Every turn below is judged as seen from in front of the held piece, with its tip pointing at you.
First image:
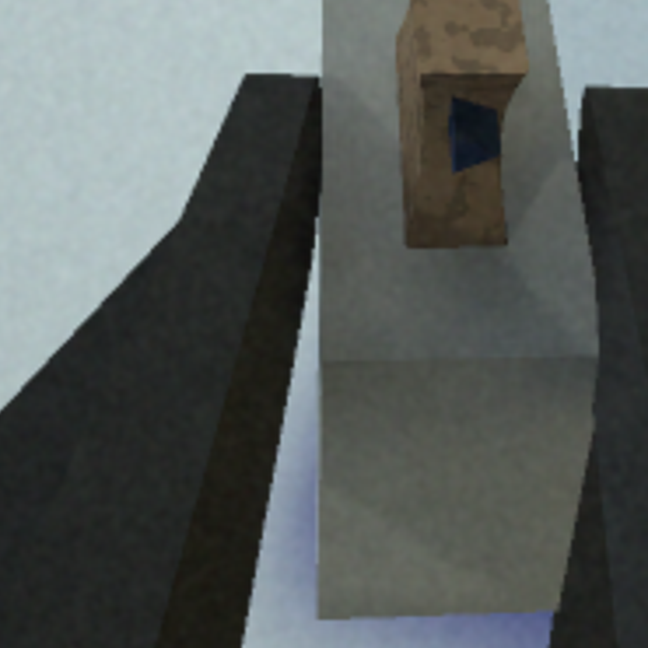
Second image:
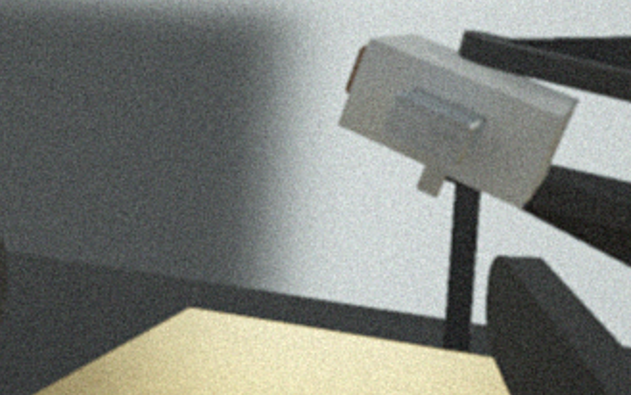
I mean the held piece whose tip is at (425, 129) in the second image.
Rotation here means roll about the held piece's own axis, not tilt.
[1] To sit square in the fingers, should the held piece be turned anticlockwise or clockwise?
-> Anticlockwise
